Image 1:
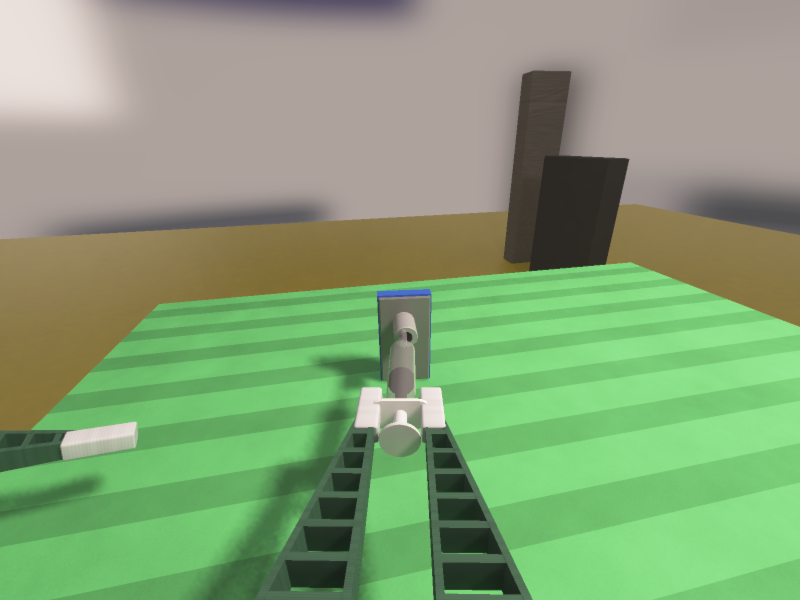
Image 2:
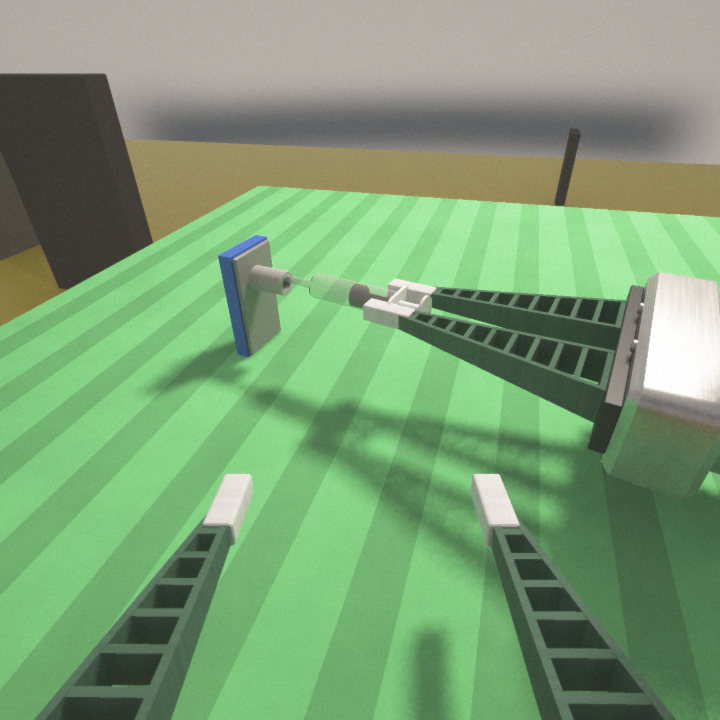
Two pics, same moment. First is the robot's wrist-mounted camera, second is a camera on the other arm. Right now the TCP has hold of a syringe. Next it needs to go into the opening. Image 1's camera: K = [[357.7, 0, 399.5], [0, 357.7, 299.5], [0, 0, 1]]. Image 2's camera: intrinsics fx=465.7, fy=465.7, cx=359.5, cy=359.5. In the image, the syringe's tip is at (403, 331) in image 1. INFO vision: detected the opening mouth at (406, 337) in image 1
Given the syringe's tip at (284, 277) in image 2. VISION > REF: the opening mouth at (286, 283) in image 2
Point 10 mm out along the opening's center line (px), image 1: (407, 345)
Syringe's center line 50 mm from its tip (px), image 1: (401, 379)
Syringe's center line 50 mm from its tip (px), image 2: (356, 295)
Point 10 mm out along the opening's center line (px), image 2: (300, 286)
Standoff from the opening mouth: 0.6 mm
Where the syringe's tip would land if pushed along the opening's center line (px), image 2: (284, 277)
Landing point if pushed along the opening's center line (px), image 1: (403, 331)

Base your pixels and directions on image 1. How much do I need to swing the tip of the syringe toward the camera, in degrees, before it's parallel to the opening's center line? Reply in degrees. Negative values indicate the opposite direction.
+0.9

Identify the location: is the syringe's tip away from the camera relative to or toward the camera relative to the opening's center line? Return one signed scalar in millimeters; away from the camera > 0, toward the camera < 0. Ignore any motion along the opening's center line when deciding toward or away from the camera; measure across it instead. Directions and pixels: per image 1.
-4.8

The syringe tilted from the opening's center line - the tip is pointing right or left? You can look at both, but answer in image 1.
Right

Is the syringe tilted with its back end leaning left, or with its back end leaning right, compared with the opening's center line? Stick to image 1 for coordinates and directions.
Left

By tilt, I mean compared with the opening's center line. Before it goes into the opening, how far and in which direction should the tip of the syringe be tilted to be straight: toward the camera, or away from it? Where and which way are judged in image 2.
4.5° toward the camera
